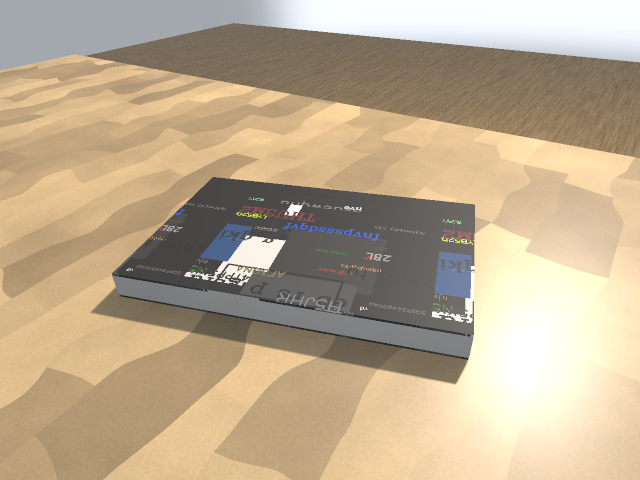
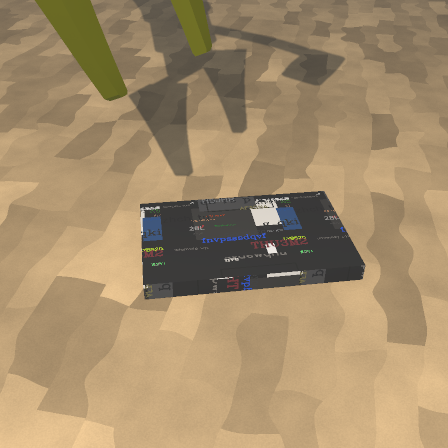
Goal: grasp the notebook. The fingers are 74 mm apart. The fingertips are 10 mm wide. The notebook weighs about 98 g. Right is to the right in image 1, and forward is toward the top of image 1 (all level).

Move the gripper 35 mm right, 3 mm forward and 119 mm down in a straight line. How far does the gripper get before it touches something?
About 105 mm
